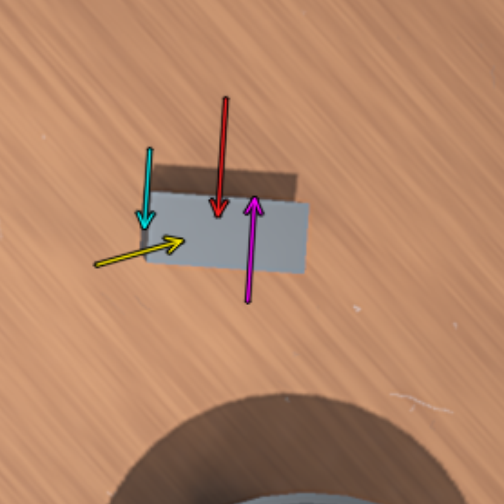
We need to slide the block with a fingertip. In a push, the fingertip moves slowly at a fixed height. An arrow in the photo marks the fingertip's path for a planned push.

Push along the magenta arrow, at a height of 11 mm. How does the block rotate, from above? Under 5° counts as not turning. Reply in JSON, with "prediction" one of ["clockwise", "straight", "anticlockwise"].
{"prediction": "anticlockwise"}
